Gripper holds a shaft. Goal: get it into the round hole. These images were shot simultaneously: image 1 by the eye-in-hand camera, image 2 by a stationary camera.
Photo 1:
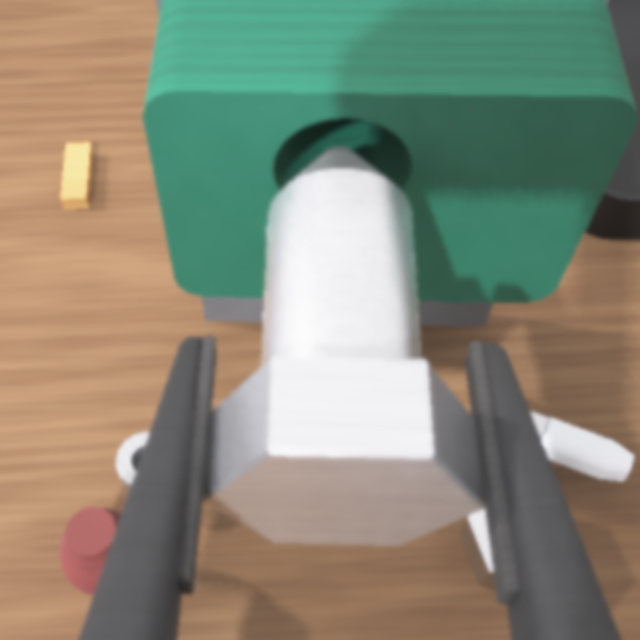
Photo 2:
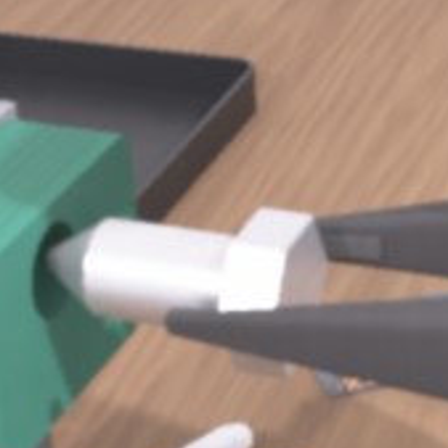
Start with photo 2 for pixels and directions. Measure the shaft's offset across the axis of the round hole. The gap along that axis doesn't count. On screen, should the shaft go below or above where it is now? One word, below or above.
below
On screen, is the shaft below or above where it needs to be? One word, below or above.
above
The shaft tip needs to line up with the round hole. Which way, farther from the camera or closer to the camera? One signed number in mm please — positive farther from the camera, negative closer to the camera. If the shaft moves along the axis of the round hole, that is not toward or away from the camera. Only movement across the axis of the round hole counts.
3
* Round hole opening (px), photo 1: (341, 170)
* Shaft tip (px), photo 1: (338, 157)
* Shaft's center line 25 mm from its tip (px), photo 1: (339, 265)
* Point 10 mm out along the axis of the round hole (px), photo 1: (342, 211)
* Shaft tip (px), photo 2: (52, 259)
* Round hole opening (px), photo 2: (54, 270)
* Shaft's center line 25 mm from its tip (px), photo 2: (141, 273)
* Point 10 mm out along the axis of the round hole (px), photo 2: (89, 276)
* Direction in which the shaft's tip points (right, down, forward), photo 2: [-0.93, -0.19, 0.32]
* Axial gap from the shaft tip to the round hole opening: 0 mm
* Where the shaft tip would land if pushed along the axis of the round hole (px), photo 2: (51, 259)
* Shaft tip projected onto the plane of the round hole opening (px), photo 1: (338, 156)
